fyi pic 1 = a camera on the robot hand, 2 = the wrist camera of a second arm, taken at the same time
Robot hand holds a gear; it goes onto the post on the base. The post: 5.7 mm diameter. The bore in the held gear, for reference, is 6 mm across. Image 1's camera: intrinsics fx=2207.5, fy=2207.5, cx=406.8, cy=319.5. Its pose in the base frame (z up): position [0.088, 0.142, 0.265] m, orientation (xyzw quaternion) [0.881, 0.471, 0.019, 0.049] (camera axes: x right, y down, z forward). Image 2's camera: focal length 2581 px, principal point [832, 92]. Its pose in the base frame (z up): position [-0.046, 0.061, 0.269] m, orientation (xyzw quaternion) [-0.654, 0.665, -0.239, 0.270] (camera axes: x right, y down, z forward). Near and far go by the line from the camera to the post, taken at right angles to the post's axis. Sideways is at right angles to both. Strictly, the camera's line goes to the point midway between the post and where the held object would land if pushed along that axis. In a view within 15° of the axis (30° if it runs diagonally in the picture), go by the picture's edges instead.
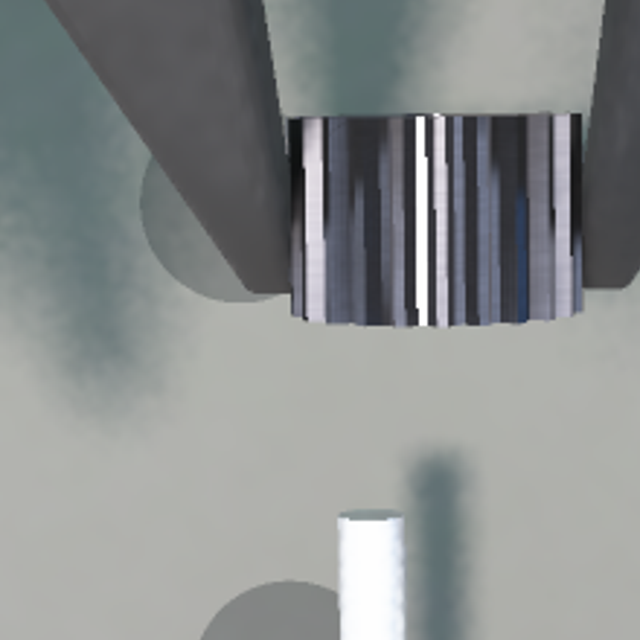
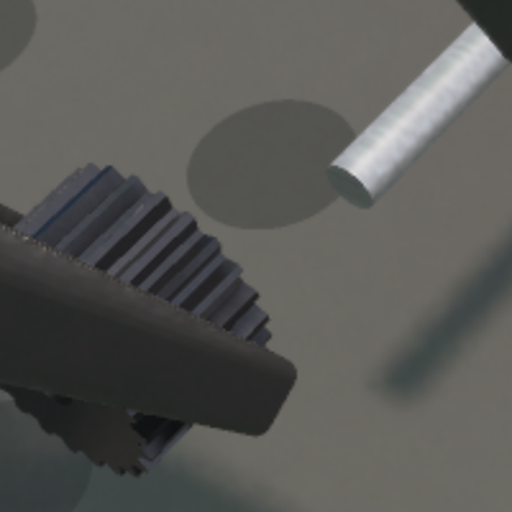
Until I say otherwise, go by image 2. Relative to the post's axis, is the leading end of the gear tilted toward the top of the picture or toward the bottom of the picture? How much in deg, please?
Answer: 0 degrees
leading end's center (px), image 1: [437, 311]
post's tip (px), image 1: [371, 514]
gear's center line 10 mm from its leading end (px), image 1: [435, 191]
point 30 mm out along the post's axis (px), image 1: [365, 163]
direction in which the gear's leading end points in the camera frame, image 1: [0.01, 0.99, 0.10]
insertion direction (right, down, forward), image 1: [0.01, 0.99, 0.10]
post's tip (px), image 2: [349, 187]
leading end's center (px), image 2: [170, 261]
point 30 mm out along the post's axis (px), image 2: [135, 403]
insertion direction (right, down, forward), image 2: [0.55, -0.64, 0.54]
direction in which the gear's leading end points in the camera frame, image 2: [0.55, -0.64, 0.54]
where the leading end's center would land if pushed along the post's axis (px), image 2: [296, 138]
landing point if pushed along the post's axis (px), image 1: [439, 522]
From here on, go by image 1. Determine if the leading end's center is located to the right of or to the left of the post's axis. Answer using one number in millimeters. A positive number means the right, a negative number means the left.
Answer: 6
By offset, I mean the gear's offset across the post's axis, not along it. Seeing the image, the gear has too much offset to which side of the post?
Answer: The right
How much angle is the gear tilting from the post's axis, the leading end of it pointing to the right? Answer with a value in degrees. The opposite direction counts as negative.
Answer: 0
